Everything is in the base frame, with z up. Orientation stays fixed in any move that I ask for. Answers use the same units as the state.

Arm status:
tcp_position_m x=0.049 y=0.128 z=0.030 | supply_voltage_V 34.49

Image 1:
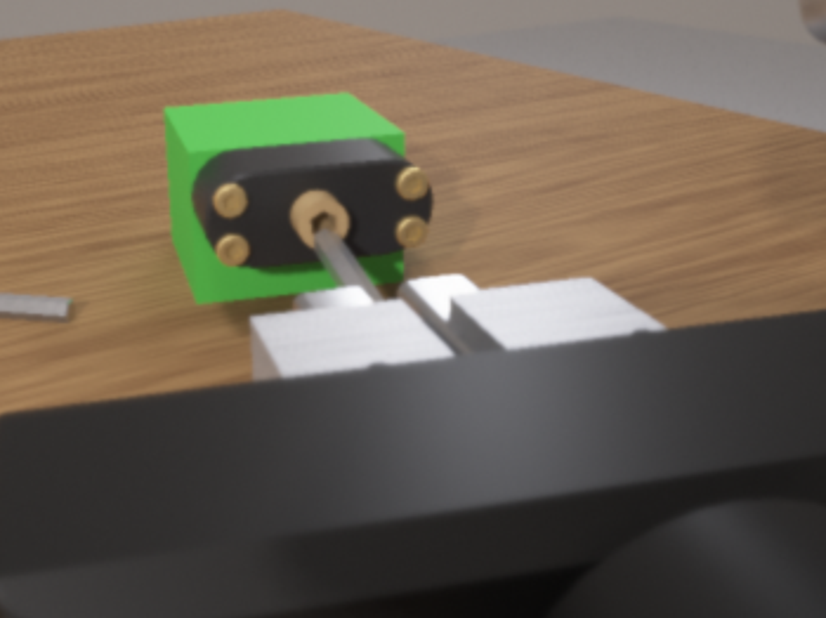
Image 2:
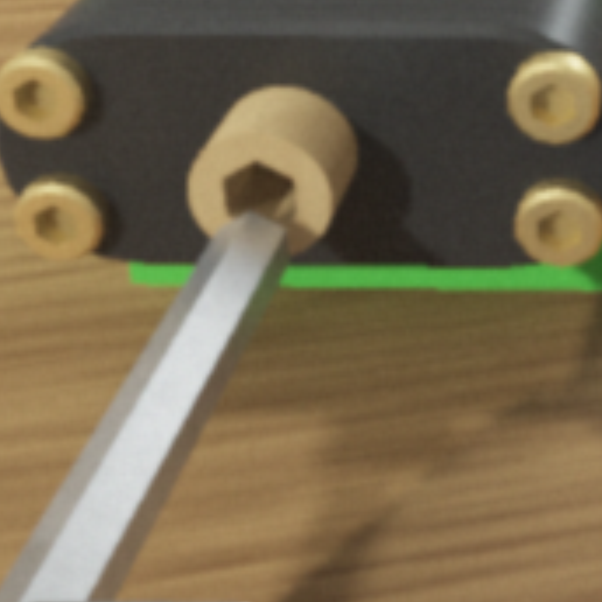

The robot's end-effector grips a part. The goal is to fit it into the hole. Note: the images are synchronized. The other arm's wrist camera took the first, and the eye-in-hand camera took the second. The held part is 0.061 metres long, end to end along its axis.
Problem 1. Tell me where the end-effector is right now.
x=0.049 y=0.128 z=0.030
